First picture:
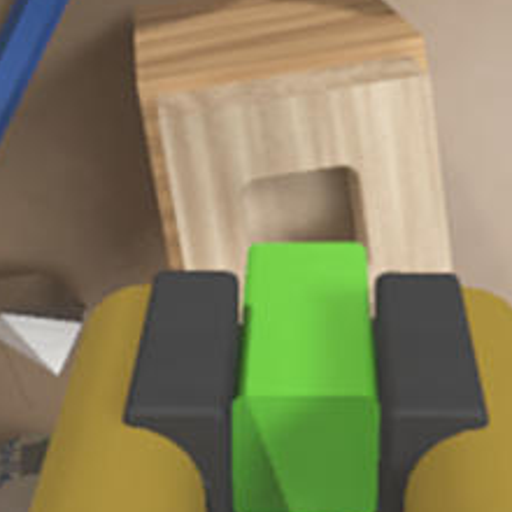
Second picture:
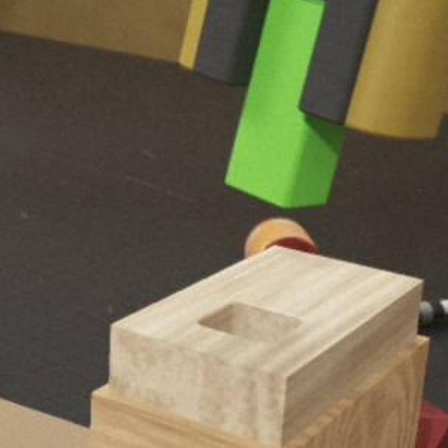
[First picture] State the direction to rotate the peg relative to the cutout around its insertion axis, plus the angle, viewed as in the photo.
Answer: counterclockwise, 8.2°
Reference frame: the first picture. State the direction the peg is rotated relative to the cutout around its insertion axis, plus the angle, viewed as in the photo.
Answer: clockwise, 8.2°
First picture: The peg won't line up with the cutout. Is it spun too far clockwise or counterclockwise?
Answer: It's spun 8.2° too far clockwise.
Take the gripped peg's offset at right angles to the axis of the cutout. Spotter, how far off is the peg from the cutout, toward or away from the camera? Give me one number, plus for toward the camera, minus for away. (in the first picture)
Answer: +1.2 mm
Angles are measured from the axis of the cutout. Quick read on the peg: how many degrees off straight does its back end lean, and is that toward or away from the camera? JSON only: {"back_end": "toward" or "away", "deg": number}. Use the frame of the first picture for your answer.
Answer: {"back_end": "away", "deg": 3.8}
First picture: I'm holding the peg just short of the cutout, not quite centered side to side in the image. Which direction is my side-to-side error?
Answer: Leftward.
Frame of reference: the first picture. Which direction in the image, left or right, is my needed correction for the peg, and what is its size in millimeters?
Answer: Right, 2.7 mm
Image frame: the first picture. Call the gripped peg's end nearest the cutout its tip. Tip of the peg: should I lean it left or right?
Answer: Left.
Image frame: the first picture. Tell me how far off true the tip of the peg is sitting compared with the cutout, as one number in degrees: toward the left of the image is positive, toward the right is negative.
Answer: -9.0°
